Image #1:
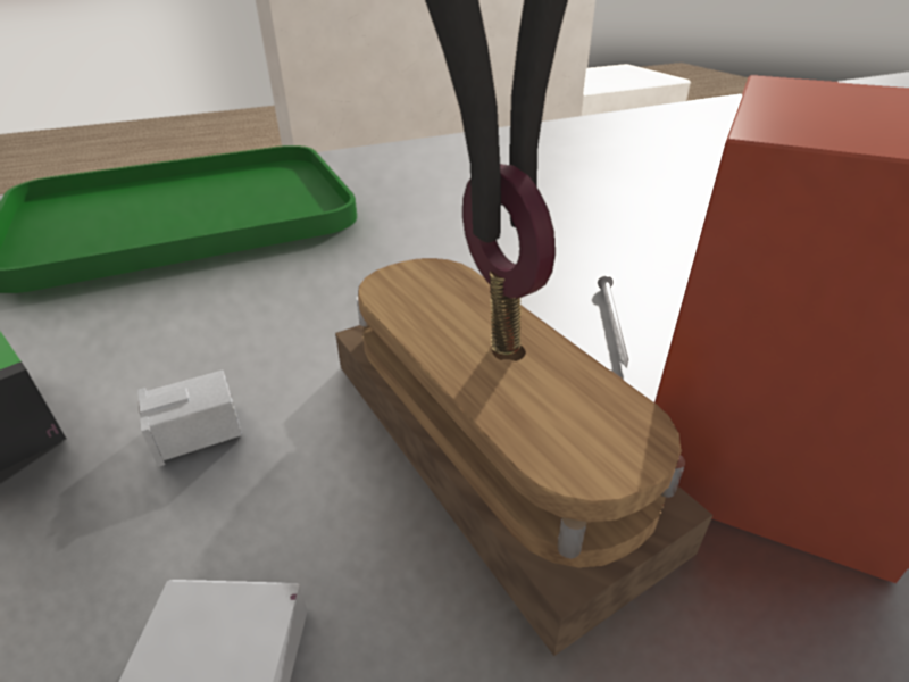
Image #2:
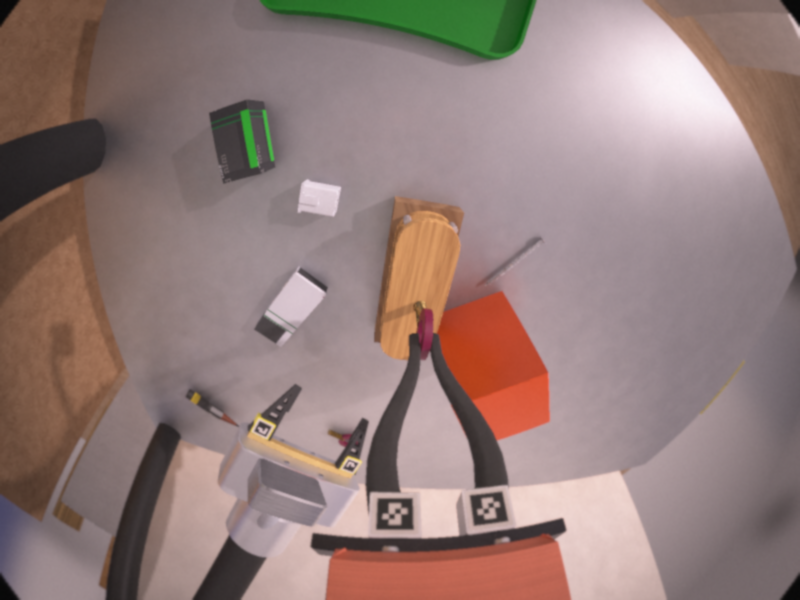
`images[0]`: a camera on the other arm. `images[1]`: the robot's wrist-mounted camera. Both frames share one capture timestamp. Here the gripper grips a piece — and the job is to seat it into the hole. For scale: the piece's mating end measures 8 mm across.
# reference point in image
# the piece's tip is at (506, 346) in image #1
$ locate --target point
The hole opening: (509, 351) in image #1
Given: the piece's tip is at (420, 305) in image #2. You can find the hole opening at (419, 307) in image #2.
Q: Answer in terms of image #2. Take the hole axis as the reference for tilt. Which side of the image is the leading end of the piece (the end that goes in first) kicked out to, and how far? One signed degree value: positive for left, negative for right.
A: -1.8°
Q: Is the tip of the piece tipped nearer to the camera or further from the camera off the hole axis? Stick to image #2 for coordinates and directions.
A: further
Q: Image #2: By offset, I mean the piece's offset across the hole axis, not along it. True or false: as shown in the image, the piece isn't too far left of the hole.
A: True
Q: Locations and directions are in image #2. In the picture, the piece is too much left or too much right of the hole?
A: Too much right
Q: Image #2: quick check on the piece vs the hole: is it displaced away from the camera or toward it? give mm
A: toward the camera, 1.6 mm
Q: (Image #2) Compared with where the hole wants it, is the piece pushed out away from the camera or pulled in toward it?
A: Pulled in
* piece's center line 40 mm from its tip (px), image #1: (504, 205)
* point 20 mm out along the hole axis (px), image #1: (513, 286)
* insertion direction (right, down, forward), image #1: [0.01, 0.81, 0.58]
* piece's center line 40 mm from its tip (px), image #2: (424, 341)
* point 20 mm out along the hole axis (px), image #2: (422, 324)
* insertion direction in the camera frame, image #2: [-0.04, -0.54, 0.84]
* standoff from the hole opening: 0.3 mm
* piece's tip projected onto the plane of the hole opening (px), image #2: (420, 304)
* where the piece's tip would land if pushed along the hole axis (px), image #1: (505, 347)
